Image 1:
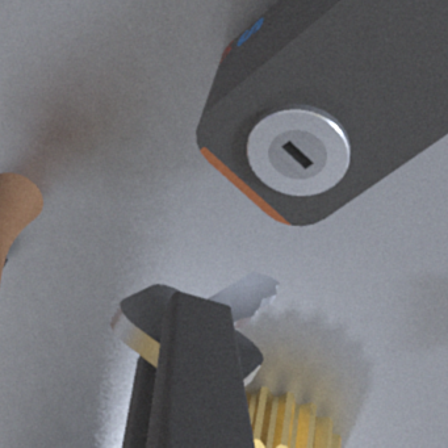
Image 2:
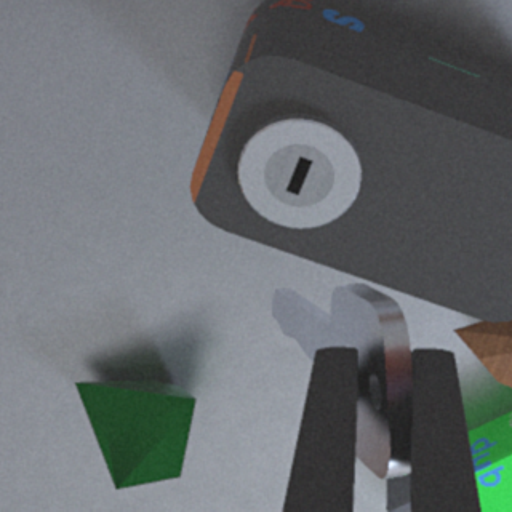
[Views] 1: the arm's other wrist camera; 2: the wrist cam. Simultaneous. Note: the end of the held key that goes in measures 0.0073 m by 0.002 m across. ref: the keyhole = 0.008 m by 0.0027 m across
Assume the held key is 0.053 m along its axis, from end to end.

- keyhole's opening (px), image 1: (297, 154)
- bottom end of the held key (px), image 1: (272, 284)
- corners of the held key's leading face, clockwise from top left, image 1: (270, 276), (280, 282), (274, 291), (264, 285)
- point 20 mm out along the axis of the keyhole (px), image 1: (288, 206)
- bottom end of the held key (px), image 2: (278, 308)
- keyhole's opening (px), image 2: (299, 175)
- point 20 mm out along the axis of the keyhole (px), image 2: (290, 229)
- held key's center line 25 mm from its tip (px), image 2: (326, 344)
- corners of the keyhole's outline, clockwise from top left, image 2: (299, 155), (313, 160), (298, 195), (285, 190)
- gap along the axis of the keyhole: 45.4 mm
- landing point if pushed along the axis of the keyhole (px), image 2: (301, 172)
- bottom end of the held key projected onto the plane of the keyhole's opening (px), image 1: (295, 152)

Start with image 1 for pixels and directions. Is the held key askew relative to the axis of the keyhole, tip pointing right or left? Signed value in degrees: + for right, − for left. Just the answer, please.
+14

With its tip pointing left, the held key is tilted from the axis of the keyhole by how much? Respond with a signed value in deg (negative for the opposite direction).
-14

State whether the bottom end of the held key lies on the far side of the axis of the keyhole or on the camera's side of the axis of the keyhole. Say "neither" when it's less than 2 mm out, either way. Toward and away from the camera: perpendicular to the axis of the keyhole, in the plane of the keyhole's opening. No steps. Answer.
neither

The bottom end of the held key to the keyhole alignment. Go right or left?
right

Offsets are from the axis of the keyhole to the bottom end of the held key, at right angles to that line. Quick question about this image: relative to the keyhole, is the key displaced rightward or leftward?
It's displaced leftward.

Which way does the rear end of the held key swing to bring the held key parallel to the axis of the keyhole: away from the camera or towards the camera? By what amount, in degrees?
27 deg away

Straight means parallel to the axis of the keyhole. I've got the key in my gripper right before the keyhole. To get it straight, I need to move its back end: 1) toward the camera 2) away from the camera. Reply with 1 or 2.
2

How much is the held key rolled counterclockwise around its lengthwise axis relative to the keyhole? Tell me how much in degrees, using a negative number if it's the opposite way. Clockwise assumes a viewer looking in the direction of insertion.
+21

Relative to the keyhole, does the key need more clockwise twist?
Yes.

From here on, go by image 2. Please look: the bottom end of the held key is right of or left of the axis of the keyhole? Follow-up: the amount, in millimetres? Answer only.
0.2 mm right
